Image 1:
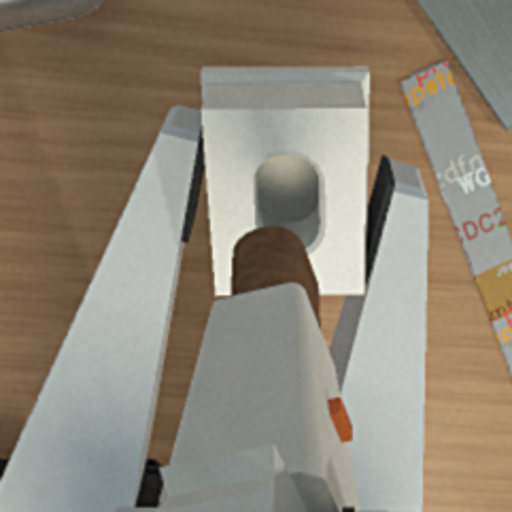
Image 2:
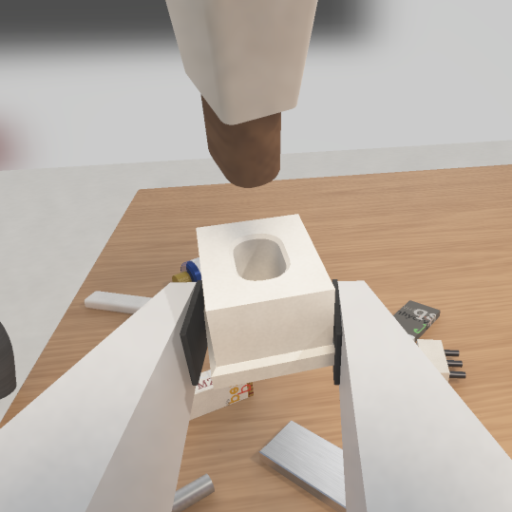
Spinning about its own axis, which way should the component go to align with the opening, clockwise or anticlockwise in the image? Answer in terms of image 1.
It should go clockwise.
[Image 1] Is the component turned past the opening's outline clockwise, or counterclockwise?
counterclockwise
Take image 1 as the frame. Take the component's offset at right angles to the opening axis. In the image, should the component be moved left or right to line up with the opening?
Right
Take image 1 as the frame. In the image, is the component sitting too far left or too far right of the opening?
Left
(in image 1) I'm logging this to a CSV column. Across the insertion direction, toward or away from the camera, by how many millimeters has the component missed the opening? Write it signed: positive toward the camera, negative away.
-1.2
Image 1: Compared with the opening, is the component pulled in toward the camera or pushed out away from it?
Pushed out
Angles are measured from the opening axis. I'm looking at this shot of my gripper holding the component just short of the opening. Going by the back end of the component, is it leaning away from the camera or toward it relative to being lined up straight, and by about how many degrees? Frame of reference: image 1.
Away from the camera, 16°
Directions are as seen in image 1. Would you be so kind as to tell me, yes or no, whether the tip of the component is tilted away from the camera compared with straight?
No
